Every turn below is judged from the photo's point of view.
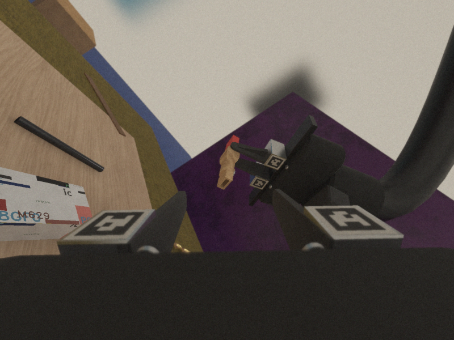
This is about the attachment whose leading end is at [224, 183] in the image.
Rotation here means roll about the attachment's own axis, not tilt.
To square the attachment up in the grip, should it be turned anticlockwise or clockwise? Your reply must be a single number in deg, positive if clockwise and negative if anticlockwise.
-10

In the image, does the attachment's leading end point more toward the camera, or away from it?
Toward
